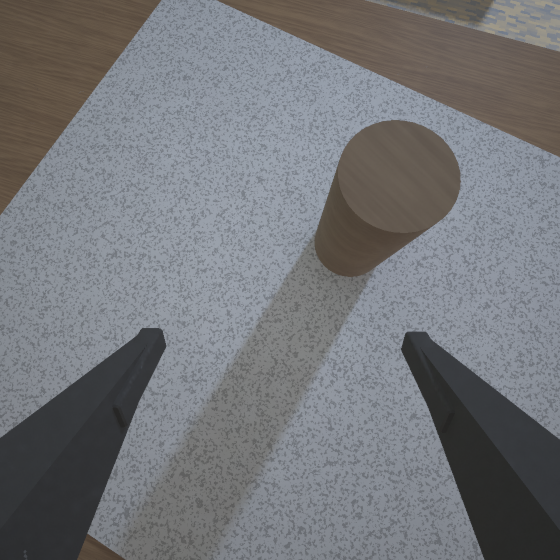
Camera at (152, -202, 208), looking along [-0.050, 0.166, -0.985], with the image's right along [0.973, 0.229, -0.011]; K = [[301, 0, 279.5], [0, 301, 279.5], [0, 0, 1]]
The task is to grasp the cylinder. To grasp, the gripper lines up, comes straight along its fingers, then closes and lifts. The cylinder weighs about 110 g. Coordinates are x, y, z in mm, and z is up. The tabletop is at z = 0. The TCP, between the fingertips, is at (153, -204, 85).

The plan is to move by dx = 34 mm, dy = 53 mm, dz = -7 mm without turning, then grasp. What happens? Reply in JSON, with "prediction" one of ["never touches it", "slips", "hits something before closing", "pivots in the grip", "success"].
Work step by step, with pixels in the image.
Open fingertips: (277, 239) and (490, 241)
Their height above the table: 78 mm
Way in: clear.
The fingers overlap it by 8 mm from their tips.
They meet a corner or a slope.
That's too steep for friction to hold.
Answer: {"prediction": "slips"}
